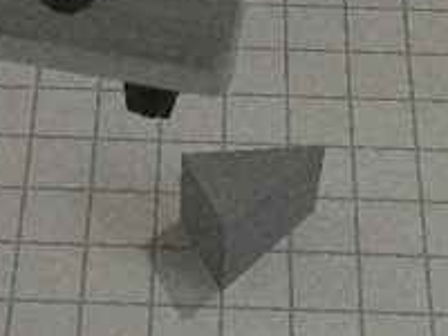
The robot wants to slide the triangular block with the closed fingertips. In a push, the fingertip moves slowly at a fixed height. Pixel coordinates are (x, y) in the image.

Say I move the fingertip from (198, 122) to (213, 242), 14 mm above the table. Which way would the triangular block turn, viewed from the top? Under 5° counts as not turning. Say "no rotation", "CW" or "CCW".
CCW

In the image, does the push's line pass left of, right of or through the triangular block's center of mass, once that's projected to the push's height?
Left of it

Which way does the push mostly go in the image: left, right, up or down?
down
